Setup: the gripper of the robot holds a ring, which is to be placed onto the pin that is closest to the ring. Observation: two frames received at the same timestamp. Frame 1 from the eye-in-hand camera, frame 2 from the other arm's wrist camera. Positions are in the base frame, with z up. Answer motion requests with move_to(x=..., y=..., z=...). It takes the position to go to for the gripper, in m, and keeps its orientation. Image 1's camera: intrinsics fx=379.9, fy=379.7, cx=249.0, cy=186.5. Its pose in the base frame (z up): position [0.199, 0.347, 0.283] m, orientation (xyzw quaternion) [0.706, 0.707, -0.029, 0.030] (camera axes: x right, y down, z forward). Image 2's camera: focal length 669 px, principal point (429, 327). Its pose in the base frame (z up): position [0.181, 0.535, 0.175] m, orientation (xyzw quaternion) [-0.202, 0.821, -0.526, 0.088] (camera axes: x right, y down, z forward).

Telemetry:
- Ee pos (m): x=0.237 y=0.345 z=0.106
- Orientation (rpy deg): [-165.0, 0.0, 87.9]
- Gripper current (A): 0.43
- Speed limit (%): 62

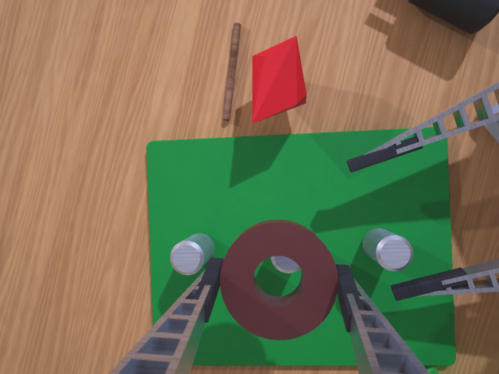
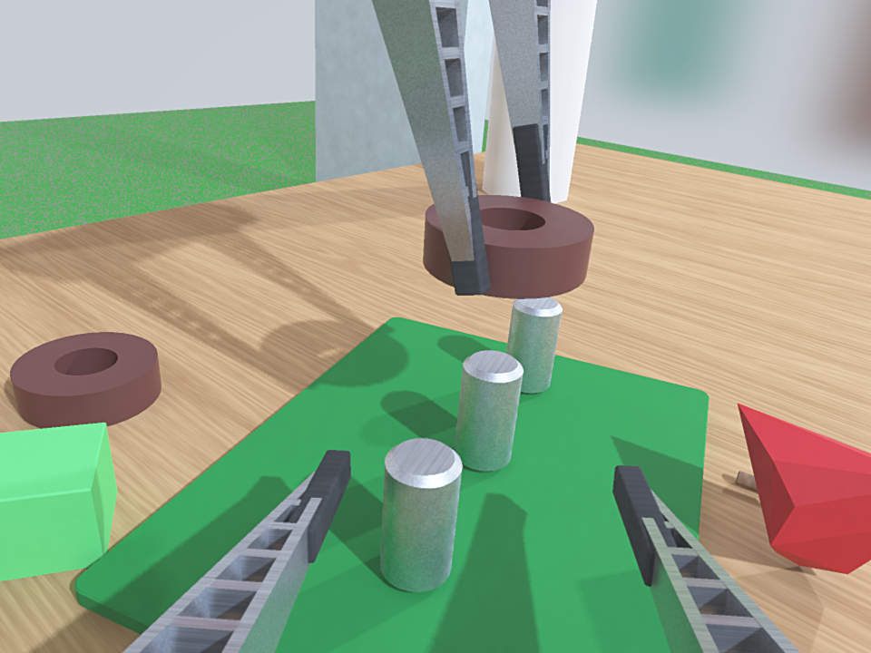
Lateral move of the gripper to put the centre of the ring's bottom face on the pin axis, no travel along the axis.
move_to(x=0.235, y=0.350, z=0.106)
